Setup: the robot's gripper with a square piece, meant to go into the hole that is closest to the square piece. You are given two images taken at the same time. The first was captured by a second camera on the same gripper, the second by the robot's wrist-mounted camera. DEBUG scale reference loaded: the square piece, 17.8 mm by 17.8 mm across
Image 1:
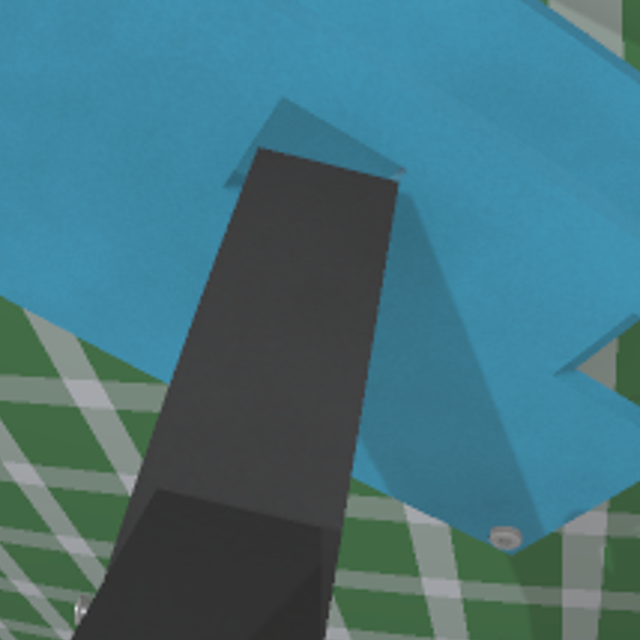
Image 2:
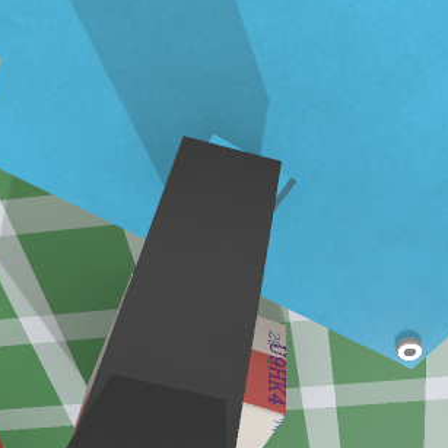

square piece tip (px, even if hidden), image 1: (316, 214)
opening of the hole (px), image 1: (312, 178)
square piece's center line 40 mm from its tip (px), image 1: (255, 451)
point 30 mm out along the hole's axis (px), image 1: (246, 350)
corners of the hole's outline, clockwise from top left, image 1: (282, 96), (408, 170), (338, 252), (222, 187)
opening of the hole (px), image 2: (231, 193)
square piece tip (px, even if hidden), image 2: (224, 184)
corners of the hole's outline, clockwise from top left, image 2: (213, 133), (297, 181), (248, 245), (168, 205)
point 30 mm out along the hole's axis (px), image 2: (220, 293)
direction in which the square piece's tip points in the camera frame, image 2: [0.11, -0.70, 0.71]
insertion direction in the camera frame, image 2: [0.02, -0.64, 0.77]
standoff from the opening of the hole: 2.8 mm
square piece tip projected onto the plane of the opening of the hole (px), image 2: (225, 176)
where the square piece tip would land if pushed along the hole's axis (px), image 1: (321, 201)
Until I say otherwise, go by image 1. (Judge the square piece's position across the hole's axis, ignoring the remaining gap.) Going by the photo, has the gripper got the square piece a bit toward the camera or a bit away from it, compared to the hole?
A bit away from the camera, 3.1 mm.
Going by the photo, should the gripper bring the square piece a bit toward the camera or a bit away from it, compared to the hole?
A bit toward the camera, 3.1 mm.
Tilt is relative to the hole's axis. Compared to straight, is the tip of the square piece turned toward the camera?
No
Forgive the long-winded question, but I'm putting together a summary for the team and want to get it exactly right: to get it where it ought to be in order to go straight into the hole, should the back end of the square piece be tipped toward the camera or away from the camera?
Away
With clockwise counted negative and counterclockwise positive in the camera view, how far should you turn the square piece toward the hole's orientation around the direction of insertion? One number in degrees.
-19°
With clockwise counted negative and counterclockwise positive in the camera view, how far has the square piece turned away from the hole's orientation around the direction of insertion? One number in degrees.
+19°
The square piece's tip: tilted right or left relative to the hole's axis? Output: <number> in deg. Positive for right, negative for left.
-3
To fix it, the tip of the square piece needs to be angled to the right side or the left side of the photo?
It needs to be angled to the right side.
